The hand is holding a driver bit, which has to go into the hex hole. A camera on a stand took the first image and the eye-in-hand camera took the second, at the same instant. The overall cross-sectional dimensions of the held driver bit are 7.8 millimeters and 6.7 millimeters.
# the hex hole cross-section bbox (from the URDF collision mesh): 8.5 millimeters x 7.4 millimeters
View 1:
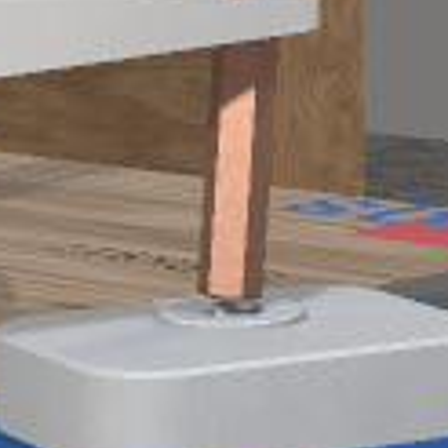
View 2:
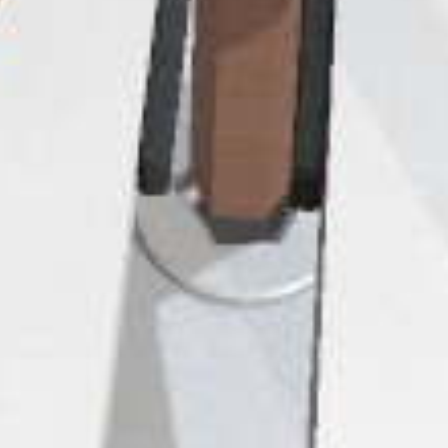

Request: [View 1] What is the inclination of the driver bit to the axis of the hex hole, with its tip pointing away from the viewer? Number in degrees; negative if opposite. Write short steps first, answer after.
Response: If it were straight, the driver bit would be seen about 80° from end-on
It's seen about 83° from end-on
Its upper end leans 83 - 80 = 3° away from the viewer, so its tip points toward the viewer
Answer: -3
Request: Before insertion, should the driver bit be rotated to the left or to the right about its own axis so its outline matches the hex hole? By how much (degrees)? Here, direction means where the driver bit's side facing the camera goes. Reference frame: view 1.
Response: Right, 7°
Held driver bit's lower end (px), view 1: [229, 297]
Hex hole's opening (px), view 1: [231, 308]
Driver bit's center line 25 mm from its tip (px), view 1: [243, 83]
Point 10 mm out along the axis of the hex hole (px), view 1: [230, 223]
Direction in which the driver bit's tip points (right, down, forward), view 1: [-0.07, 1.00, 0.04]
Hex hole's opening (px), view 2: [242, 191]
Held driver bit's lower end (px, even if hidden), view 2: [240, 183]
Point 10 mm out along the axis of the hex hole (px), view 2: [249, 117]
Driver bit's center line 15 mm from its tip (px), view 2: [248, 50]
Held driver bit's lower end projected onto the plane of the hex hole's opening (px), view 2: [240, 192]
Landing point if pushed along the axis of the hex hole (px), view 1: [229, 308]
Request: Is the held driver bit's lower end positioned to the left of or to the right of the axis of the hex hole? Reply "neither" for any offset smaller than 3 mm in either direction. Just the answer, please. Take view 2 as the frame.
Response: neither
